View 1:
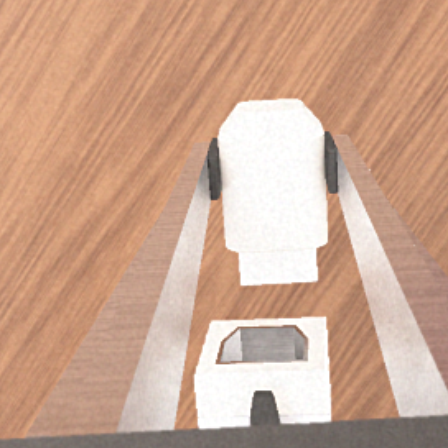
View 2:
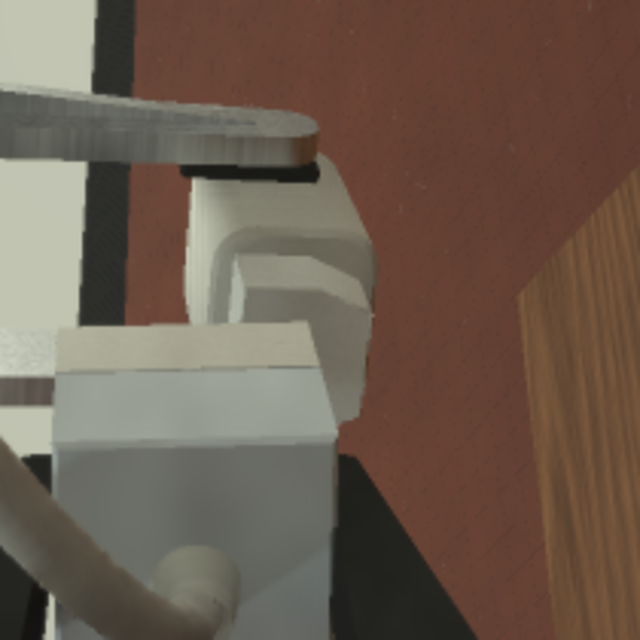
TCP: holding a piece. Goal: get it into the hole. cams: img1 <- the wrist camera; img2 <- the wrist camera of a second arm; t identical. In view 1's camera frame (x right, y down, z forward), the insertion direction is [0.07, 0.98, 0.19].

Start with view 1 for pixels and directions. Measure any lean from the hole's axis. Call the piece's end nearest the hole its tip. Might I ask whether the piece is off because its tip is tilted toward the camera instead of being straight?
No
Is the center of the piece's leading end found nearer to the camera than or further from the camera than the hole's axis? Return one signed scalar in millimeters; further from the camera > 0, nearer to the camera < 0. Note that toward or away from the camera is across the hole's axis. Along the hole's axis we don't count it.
13
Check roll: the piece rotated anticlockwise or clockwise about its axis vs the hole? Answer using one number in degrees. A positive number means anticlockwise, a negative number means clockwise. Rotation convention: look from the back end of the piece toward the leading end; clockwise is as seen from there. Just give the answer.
4.4
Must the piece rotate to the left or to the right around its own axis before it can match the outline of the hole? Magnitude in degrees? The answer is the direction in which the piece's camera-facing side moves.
left, 4.4 degrees
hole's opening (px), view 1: [264, 343]
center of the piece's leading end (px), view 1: [278, 270]
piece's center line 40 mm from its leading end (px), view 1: [269, 113]
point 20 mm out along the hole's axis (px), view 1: [257, 263]
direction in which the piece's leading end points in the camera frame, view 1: [0.05, 0.97, 0.23]
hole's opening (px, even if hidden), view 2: [183, 450]
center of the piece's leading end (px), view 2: [302, 364]
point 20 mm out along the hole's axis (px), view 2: [175, 362]
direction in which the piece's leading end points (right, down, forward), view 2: [0.08, 0.26, -0.96]
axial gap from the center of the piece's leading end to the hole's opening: 12 mm
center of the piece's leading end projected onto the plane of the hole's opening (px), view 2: [315, 417]
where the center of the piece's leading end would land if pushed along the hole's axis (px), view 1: [281, 315]
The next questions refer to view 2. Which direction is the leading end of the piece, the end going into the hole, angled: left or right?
right
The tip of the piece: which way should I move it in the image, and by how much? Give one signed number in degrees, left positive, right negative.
1.7°
